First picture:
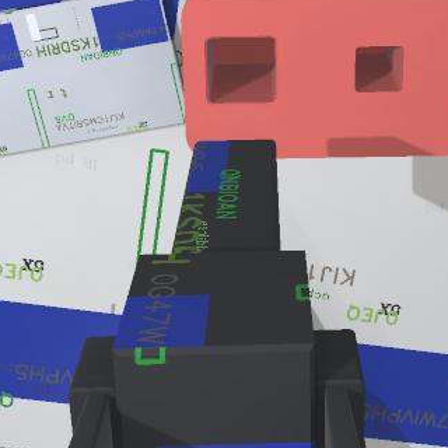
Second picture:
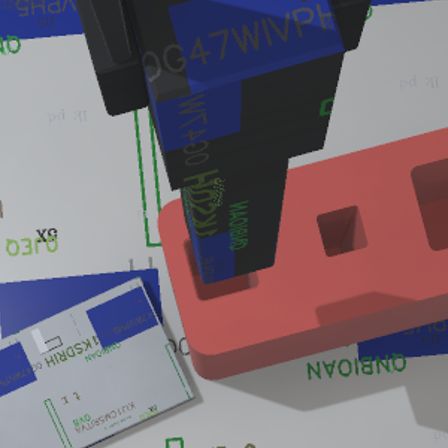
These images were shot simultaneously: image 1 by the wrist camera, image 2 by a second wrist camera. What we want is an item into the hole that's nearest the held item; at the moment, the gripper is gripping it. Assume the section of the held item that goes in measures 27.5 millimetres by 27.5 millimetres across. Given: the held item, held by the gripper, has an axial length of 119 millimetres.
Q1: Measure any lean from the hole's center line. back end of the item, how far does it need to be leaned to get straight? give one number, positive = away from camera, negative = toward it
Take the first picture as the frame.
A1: +3°
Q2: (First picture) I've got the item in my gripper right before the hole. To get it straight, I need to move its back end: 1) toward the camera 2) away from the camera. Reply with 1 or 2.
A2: 2
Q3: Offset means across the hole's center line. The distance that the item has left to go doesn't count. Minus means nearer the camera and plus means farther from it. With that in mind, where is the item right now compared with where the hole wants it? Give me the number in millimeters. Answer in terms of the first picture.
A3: +15.0 mm
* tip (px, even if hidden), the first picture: (236, 176)
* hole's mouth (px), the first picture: (242, 71)
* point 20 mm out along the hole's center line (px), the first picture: (241, 88)
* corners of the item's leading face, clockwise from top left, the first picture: (197, 142), (273, 140), (274, 210), (200, 212)
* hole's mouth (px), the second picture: (222, 263)
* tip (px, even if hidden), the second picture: (229, 241)
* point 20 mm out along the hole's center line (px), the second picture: (222, 246)
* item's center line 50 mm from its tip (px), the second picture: (227, 168)
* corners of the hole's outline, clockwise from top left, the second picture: (183, 240), (244, 224), (260, 285), (199, 301)
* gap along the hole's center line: 64.5 mm
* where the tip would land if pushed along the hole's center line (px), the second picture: (228, 295)
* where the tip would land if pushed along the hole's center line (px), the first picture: (240, 105)
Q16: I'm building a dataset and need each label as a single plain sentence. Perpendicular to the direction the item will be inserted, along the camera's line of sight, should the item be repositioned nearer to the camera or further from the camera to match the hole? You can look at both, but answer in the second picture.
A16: It should be repositioned further from the camera.
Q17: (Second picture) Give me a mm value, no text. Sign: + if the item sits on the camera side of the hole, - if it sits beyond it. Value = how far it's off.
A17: 14.7
